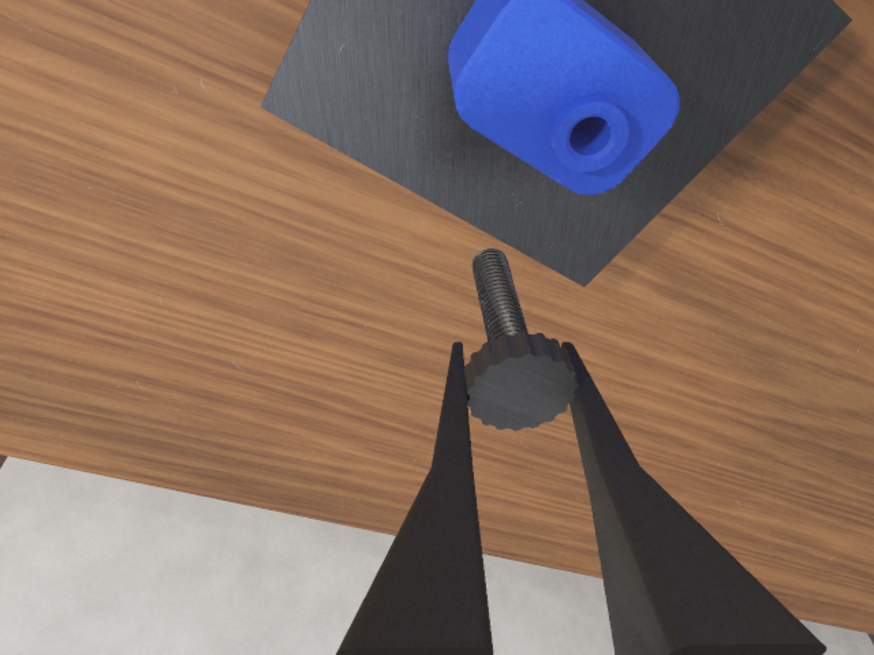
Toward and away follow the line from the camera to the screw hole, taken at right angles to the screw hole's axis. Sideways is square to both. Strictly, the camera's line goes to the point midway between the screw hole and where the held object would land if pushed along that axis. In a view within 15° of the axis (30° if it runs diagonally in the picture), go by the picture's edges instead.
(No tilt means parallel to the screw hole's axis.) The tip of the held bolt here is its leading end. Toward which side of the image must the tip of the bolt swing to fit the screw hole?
Right
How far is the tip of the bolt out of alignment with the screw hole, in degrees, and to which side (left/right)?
2 degrees, left
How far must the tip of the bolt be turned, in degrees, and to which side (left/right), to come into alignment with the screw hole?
2 degrees, right
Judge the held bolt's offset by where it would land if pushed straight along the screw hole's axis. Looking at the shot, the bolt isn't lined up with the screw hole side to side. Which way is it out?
Left
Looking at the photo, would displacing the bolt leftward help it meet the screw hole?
No
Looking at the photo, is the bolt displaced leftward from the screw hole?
Yes
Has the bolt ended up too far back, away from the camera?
Yes
